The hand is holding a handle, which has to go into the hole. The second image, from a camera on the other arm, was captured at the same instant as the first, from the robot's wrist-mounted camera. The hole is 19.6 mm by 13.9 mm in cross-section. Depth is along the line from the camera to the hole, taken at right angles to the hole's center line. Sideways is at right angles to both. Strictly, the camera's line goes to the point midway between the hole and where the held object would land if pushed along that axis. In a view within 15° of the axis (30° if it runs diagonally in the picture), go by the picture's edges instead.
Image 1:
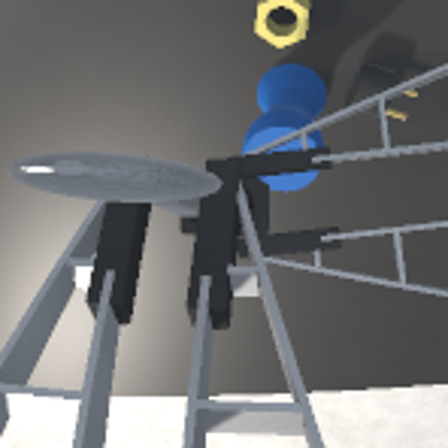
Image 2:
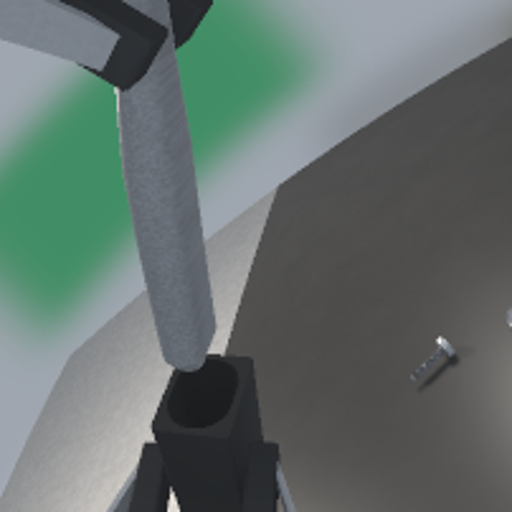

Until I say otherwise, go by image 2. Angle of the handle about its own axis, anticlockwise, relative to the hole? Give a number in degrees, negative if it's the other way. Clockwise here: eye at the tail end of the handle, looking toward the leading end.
0

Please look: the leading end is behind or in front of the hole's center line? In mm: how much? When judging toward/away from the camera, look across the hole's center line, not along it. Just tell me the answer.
2.5 mm in front

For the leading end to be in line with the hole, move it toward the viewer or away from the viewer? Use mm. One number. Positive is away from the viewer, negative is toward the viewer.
2.5

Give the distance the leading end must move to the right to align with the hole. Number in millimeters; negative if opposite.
0.4

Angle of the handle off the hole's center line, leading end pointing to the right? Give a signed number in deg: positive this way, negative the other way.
0

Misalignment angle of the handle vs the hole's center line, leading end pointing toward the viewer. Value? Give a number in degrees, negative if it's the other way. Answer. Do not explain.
0

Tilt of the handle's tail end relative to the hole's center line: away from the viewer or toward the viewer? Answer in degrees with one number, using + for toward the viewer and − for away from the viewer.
0

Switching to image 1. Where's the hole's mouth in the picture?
[219, 205]

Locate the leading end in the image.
[222, 202]

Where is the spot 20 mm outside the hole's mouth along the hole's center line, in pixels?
[209, 203]

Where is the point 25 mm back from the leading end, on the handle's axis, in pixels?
[208, 199]

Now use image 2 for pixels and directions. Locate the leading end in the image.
[193, 355]

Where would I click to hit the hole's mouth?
[203, 392]

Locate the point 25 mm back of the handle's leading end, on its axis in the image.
[172, 245]

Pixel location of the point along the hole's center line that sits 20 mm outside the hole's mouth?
[187, 317]

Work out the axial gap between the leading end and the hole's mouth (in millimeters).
12.8

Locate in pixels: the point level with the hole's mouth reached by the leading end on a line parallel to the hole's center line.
[203, 401]

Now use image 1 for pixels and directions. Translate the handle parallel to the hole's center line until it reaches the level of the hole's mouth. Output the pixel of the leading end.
[228, 203]

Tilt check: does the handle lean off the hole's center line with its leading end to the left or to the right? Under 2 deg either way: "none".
none
